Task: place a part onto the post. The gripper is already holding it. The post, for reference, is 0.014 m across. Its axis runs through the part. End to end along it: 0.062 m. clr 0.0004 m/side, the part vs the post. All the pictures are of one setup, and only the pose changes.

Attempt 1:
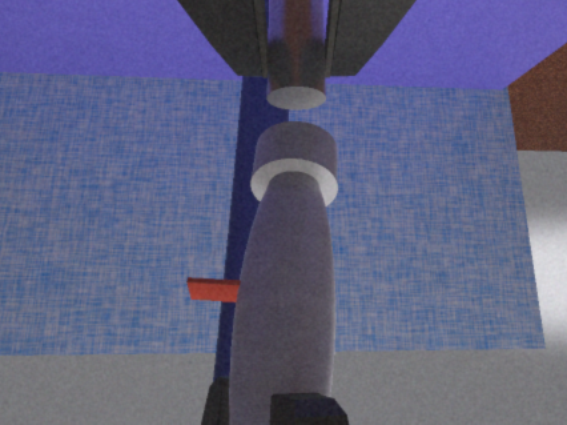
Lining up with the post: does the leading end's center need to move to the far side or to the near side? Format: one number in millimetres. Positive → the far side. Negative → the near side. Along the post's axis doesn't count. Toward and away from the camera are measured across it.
+0.1

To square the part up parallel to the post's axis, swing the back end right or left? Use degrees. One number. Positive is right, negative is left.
+3

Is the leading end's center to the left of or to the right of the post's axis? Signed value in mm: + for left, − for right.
-0.1

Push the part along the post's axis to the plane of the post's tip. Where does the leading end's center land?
[296, 98]

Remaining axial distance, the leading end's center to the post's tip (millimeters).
12.5 mm

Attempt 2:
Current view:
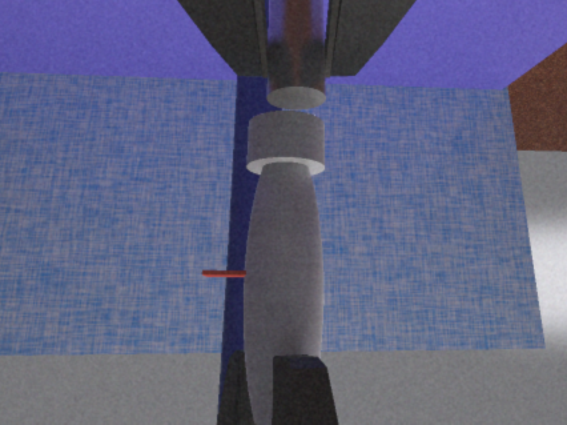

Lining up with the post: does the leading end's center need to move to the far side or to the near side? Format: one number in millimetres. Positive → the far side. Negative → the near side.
-5.2

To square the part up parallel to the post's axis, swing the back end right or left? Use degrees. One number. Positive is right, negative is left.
+1

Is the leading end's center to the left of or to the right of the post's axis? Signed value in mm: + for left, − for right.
+2.4

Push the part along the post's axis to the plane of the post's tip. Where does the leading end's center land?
[286, 107]

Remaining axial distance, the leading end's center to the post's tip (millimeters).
4.4 mm

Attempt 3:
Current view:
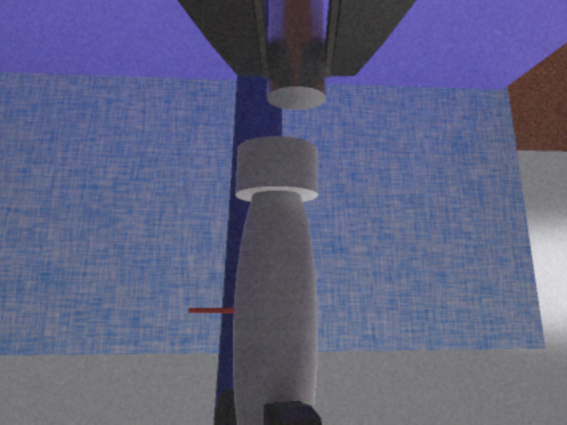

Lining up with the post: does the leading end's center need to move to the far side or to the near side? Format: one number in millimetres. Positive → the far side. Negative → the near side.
-2.0

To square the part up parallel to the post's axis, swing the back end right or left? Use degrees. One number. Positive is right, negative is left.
0

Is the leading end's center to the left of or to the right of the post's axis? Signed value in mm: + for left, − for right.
+4.4

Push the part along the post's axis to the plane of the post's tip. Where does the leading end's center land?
[278, 101]

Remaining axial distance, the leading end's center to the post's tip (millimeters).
11.6 mm
